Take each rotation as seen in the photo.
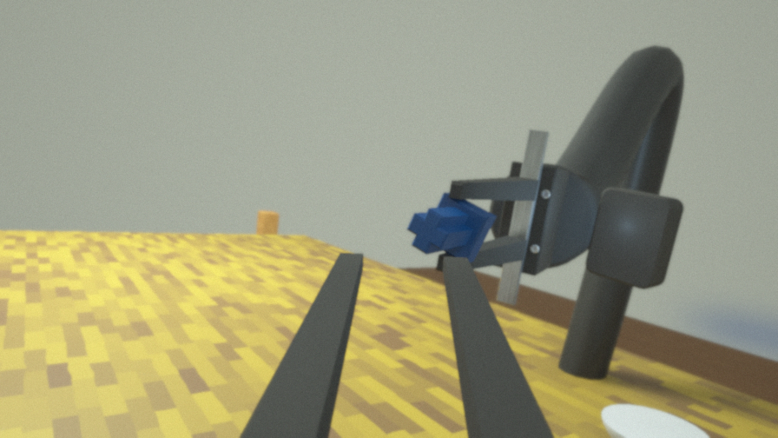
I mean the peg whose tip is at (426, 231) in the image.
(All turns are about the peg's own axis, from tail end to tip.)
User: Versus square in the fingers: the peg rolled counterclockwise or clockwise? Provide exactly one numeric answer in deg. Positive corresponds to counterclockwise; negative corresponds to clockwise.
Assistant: -17
